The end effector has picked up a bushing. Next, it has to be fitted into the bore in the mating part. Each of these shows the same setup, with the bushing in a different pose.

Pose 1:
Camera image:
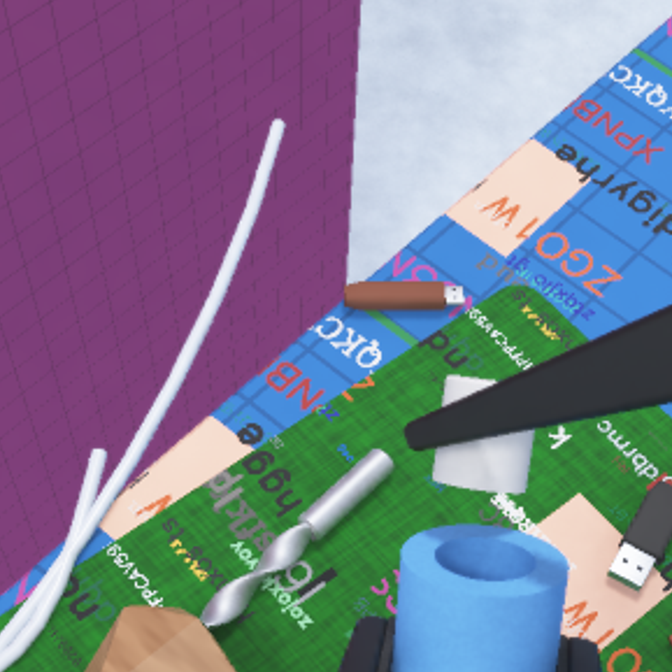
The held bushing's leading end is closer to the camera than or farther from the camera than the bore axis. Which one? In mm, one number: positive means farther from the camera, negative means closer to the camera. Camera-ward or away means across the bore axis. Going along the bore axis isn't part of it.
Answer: +13.0
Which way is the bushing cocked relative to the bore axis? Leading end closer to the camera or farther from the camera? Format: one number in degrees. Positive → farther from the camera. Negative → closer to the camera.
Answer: -16

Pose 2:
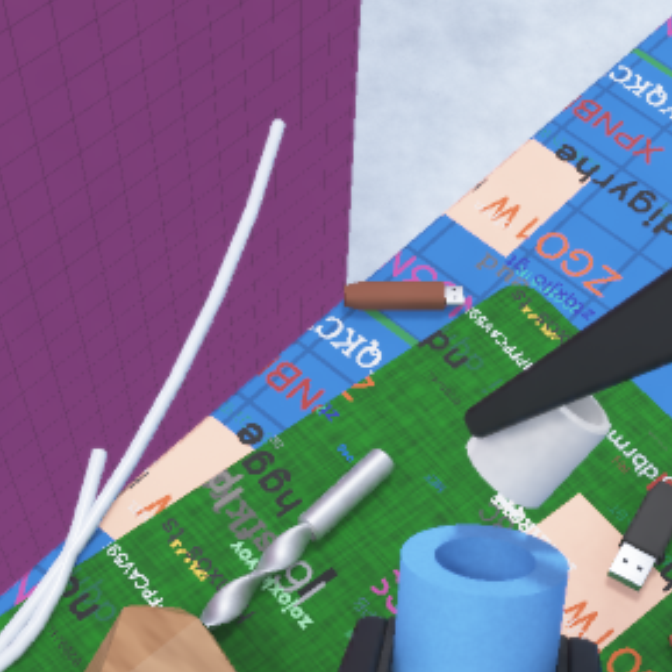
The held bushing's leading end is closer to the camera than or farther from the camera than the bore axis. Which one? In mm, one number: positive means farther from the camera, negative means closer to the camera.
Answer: +9.1
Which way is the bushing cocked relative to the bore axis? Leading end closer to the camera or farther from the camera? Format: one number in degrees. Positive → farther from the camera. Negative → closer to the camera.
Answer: +6

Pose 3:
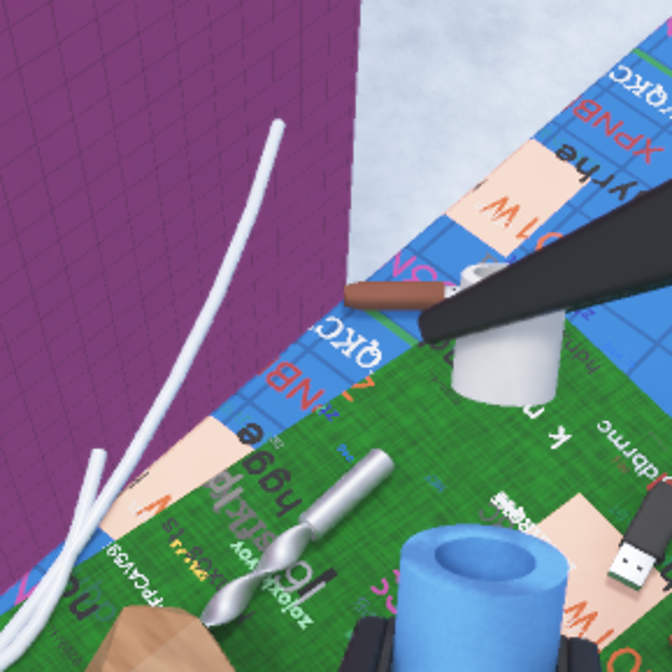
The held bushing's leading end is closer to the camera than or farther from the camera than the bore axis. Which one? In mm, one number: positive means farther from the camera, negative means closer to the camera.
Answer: 0.0
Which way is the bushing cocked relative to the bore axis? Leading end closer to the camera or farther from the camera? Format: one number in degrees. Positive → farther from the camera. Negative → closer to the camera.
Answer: 0

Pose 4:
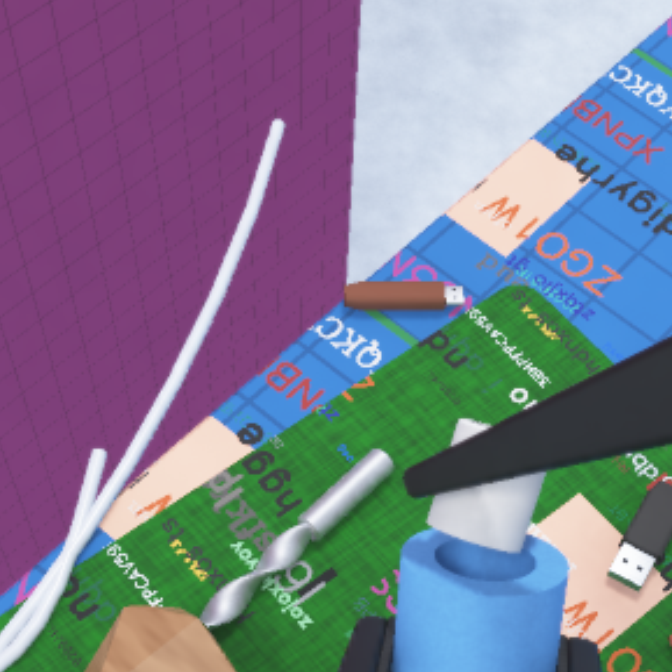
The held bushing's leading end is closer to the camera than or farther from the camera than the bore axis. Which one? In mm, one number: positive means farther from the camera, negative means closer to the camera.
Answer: +1.6
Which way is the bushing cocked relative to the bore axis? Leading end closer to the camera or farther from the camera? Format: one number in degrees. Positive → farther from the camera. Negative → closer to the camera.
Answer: -16

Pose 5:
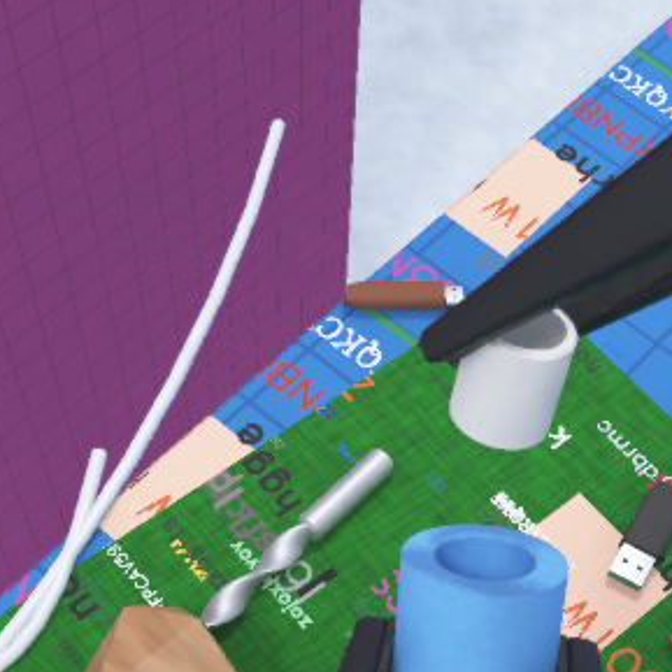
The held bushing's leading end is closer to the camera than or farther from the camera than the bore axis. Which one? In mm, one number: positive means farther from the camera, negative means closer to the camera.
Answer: +1.7
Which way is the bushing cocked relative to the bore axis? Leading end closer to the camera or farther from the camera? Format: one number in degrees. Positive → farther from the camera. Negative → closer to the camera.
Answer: +19

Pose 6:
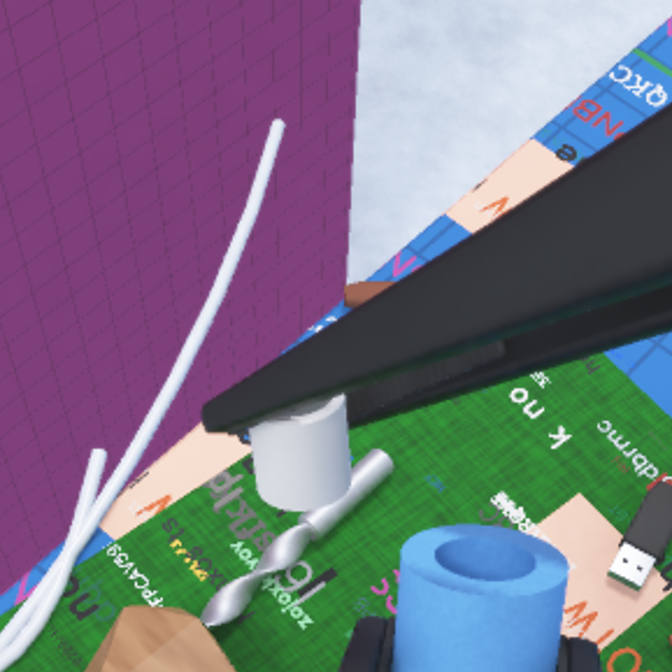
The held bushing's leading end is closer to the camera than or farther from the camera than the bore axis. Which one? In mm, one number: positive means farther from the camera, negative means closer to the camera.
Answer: +13.6
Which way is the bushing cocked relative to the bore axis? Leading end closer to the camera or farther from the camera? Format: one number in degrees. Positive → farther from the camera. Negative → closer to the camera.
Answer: +16

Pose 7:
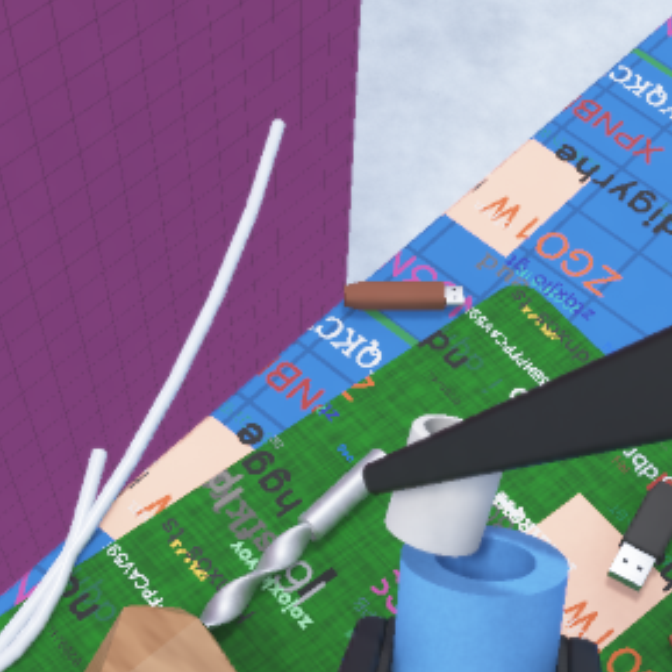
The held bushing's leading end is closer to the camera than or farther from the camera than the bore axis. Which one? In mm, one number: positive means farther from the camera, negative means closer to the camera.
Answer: +3.3
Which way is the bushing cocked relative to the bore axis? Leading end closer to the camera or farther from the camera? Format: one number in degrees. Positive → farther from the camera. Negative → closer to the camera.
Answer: 0

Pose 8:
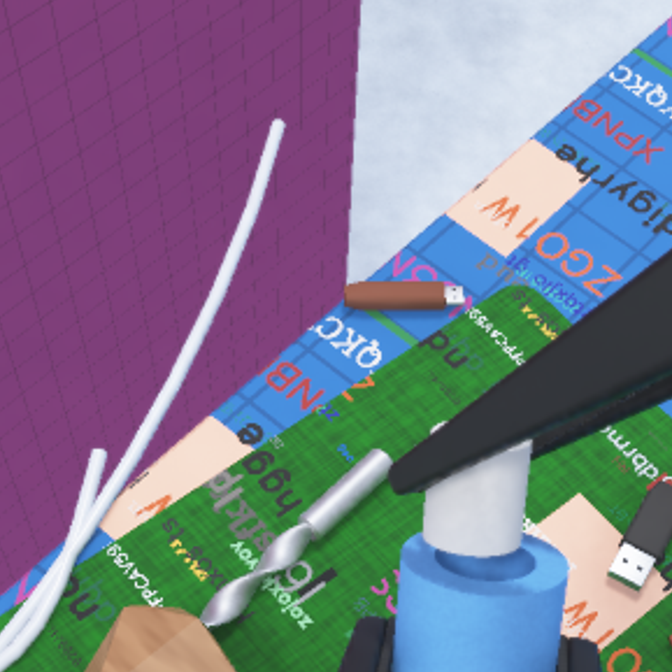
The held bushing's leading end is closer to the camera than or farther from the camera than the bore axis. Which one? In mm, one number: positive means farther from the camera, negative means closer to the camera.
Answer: +0.8
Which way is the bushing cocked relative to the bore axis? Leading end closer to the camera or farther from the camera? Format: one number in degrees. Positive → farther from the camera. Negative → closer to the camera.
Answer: -3
